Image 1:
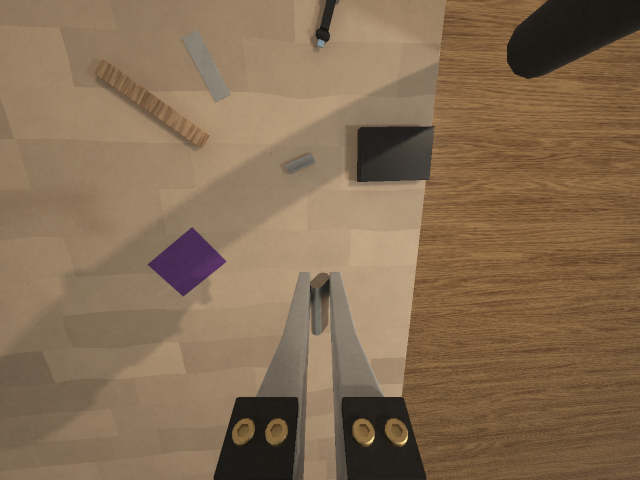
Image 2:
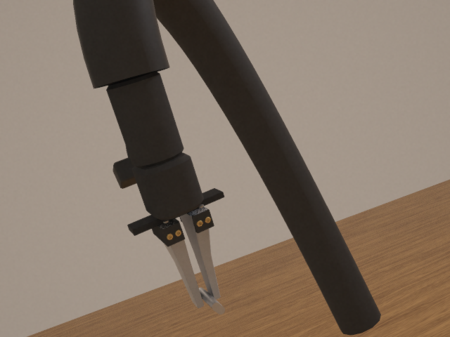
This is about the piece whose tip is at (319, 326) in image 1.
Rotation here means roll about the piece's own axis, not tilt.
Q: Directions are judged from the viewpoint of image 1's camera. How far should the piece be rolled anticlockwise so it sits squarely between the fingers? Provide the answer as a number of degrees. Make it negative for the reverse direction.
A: 31
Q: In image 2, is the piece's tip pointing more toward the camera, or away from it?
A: toward
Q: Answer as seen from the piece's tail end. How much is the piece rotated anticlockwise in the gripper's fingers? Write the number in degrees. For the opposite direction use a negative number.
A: -31
